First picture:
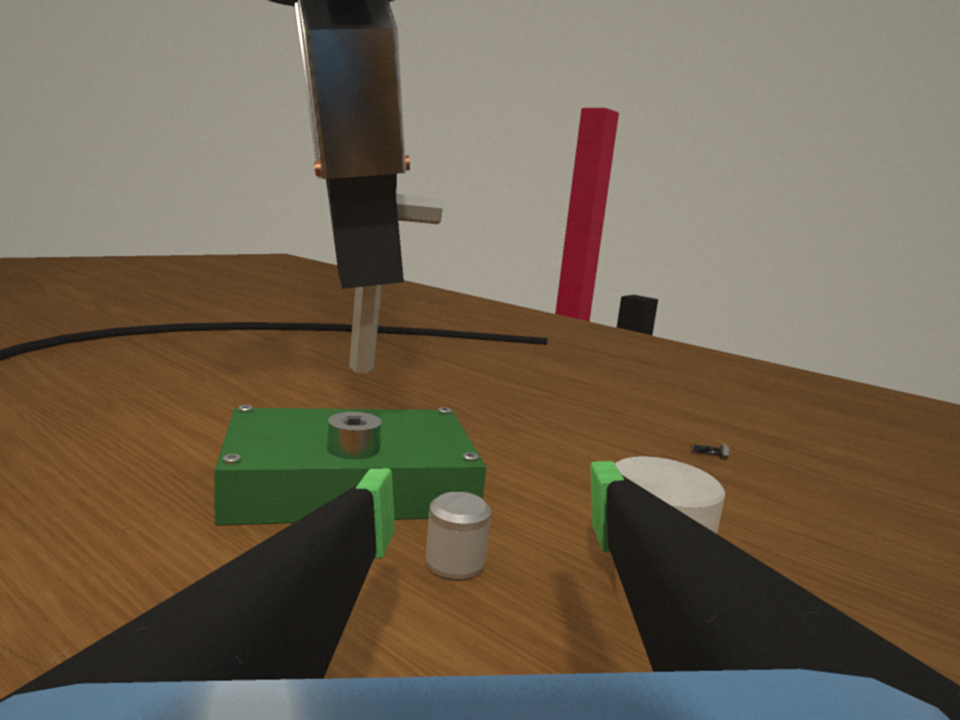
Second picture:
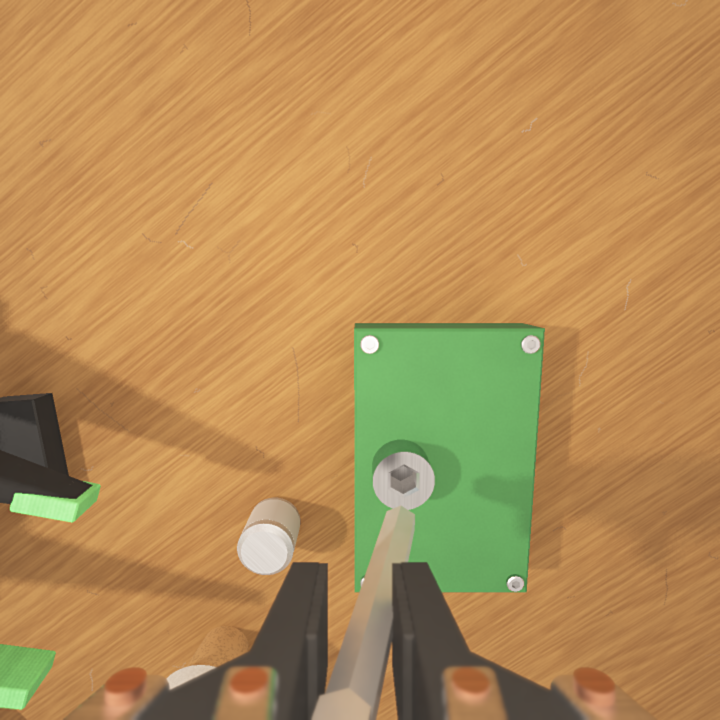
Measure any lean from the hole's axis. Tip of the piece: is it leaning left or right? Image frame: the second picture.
Right.
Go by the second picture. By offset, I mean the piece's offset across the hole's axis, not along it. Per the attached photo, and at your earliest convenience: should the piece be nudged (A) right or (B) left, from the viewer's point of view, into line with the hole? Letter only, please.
A
